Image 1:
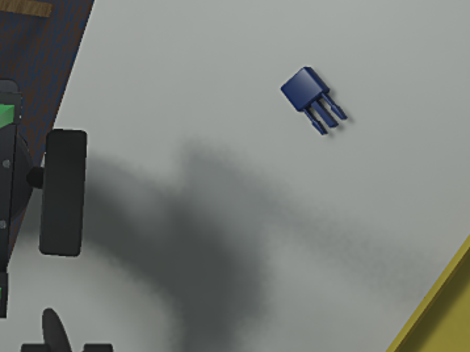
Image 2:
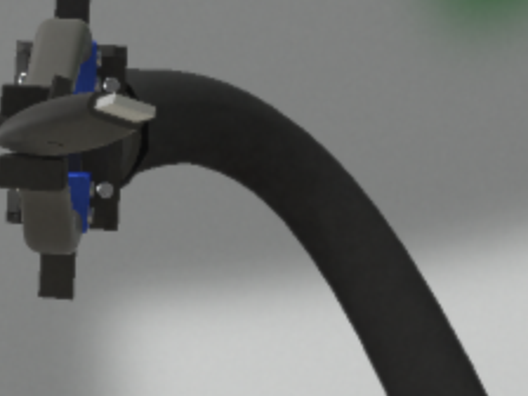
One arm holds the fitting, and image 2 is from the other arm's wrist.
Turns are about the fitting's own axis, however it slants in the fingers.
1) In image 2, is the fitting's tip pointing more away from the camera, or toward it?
toward
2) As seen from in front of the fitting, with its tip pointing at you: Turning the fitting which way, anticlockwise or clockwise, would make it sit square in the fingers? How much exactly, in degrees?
14° anticlockwise
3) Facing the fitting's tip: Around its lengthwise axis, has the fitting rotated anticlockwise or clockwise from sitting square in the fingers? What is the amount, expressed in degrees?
14° clockwise
